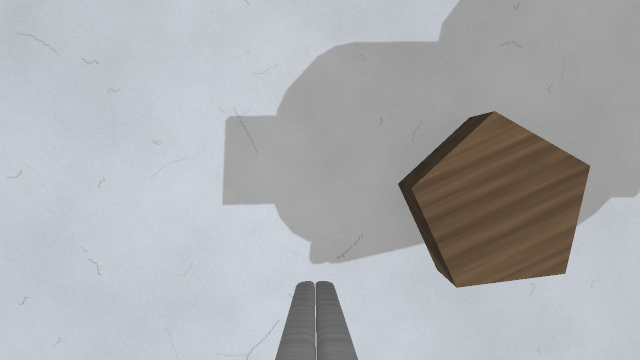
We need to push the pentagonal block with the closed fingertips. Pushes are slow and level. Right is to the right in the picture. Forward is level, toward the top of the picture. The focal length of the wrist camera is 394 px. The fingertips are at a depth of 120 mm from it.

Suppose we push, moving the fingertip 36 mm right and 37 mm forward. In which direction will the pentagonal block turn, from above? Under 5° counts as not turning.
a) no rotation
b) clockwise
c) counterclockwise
b

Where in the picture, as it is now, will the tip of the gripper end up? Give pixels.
[436, 166]
